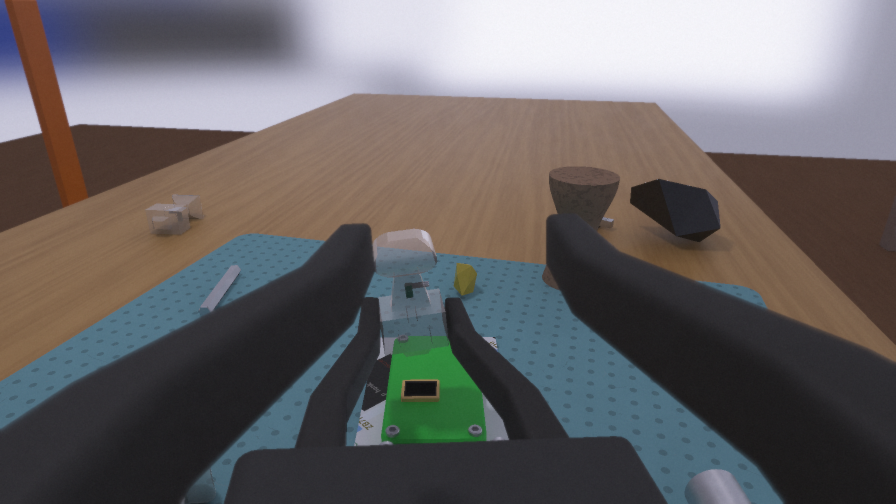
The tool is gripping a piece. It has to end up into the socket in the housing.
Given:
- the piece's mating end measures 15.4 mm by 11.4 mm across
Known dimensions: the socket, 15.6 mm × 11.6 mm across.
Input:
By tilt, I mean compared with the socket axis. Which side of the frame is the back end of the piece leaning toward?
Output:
Left

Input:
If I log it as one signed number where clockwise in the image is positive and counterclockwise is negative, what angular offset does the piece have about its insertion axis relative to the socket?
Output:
-7°

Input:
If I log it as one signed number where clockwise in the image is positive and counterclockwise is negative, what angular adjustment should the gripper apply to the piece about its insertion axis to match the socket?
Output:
7°

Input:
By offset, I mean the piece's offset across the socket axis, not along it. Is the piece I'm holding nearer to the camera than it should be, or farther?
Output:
It's nearer than it should be.

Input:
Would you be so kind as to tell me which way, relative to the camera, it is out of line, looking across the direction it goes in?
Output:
Toward the camera

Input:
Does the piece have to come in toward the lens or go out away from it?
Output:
out

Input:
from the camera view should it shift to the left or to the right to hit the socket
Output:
to the right

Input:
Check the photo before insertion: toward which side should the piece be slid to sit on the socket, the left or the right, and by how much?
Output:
The right, 1.5 mm

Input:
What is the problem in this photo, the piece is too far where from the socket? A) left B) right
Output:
A
